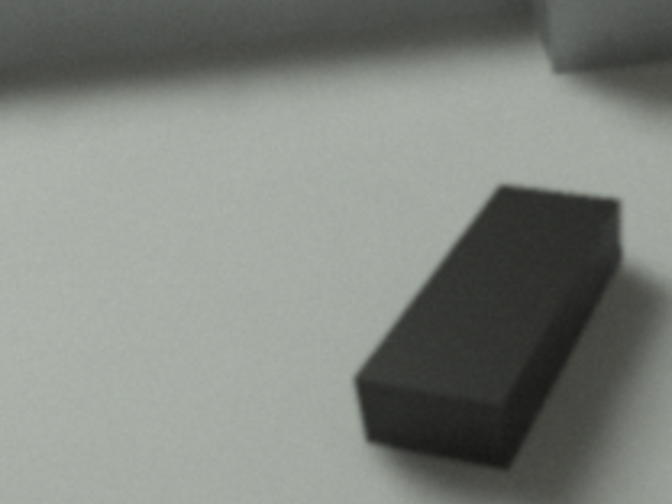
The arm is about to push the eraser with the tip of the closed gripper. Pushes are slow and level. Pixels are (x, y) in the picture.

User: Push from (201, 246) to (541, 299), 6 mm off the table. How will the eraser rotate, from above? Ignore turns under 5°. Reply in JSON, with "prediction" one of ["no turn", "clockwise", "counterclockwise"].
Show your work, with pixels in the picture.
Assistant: In the picture, it goes mostly right.
The center of mass is at (503, 311).
The push's line passes above the center of mass.
Pushing right, above the center of mass, turns it clockwise.
Answer: {"prediction": "clockwise"}
